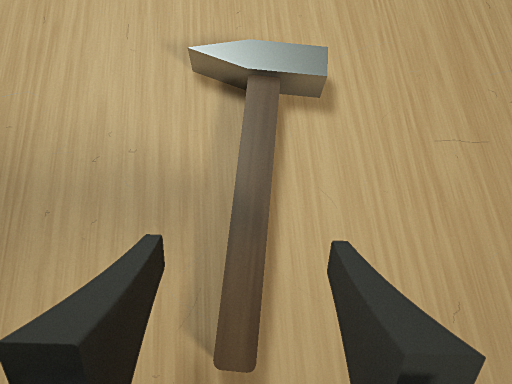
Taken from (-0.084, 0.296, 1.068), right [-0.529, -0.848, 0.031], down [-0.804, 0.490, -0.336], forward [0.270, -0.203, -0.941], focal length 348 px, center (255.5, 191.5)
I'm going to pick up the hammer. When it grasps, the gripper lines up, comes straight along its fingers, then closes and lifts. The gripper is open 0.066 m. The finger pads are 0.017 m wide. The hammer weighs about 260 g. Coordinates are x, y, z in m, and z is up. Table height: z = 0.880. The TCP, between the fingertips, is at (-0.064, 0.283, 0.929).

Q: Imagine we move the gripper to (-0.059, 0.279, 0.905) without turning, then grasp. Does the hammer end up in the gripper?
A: No.

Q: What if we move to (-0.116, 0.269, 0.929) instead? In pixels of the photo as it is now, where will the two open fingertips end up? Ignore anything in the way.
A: (262, 350) and (441, 355)

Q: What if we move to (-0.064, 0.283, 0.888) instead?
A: (181, 265) and (311, 269)

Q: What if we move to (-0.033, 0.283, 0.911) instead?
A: (140, 200) and (281, 205)

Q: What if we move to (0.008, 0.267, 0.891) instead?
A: (146, 137) and (263, 142)

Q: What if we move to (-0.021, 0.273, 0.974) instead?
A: (99, 93) and (307, 102)

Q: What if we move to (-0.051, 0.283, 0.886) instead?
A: (170, 244) and (295, 248)

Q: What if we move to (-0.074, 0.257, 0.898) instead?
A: (235, 251) and (369, 256)

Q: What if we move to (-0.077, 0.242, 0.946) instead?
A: (271, 214) and (450, 220)
